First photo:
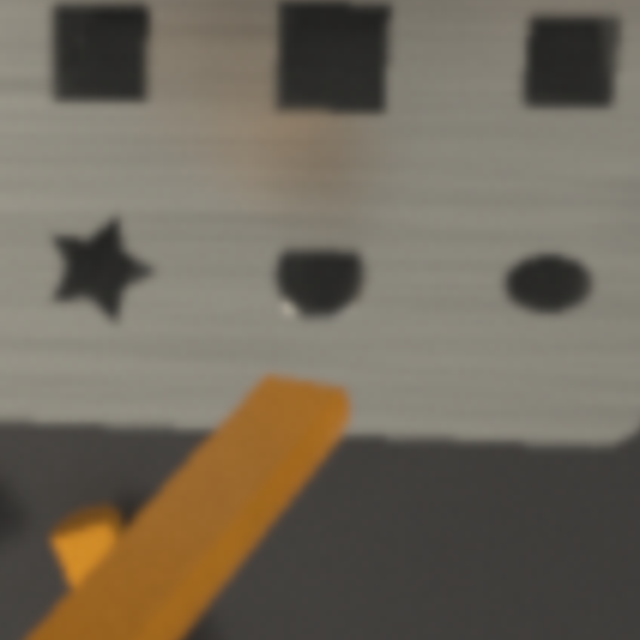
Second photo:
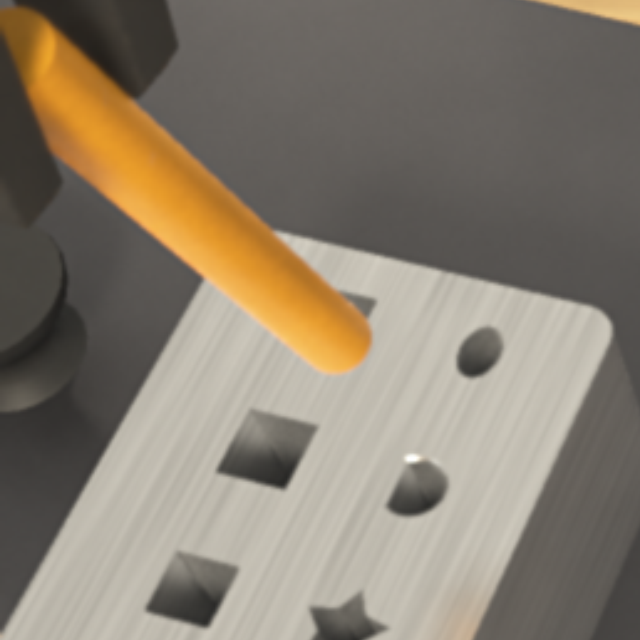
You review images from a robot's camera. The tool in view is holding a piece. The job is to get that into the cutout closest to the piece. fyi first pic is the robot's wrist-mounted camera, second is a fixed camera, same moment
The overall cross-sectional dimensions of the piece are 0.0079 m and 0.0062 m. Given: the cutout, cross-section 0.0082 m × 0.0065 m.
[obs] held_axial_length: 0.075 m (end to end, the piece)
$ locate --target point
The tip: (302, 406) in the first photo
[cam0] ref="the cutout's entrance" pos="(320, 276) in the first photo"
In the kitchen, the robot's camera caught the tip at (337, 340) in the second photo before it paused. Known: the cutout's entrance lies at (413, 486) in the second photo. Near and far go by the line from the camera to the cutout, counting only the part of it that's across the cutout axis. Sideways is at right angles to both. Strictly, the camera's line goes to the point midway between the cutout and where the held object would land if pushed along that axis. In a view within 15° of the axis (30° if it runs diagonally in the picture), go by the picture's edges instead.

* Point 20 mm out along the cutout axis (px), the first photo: (310, 352)
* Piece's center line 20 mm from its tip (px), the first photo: (219, 504)
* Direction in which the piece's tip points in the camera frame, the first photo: [0.43, -0.48, 0.76]
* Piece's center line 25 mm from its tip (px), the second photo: (249, 262)
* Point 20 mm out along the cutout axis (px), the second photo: (369, 400)
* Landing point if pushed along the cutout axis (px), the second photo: (413, 486)
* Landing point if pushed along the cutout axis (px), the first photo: (319, 276)
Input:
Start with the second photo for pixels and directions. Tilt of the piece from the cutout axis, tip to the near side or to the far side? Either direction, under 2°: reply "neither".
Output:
Far side
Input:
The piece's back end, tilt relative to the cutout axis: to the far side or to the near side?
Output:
Near side
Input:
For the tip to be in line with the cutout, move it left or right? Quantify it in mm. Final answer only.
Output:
0.1 mm right
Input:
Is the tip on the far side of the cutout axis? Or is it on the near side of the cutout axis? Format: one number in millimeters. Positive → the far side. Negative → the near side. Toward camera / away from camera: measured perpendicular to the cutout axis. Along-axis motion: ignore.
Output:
0.0
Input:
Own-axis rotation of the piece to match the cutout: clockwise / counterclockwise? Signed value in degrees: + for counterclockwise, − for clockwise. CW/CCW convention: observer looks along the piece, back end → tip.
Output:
2
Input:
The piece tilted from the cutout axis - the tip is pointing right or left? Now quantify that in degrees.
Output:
10° right
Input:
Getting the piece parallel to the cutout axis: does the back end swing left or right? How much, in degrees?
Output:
10° right
